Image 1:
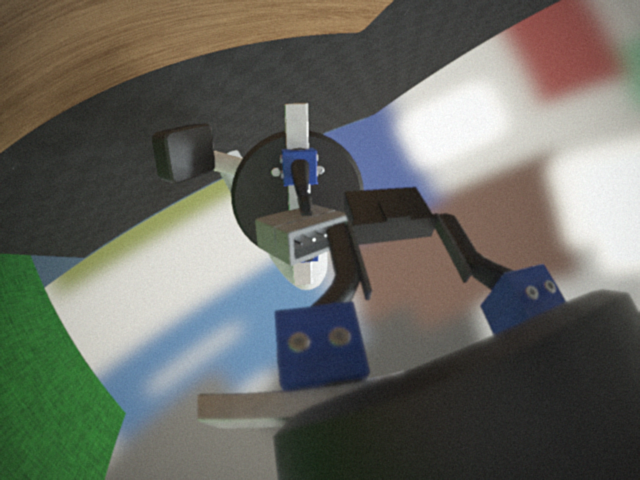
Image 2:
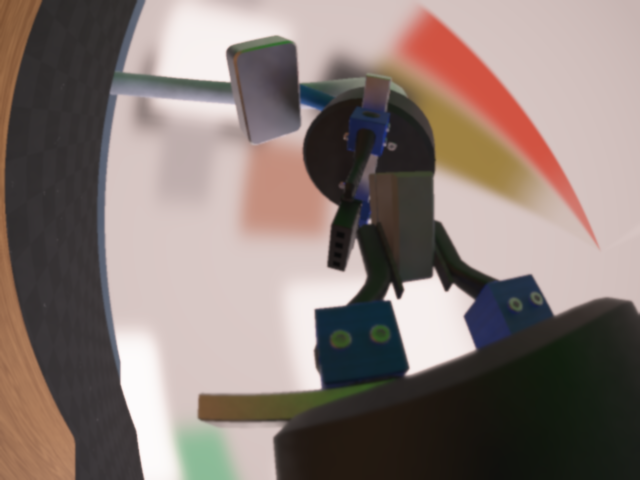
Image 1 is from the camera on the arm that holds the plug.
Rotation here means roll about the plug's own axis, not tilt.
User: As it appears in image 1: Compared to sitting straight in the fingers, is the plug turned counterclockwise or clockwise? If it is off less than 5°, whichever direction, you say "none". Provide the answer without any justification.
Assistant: none

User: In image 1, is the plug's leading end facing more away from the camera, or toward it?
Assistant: Away
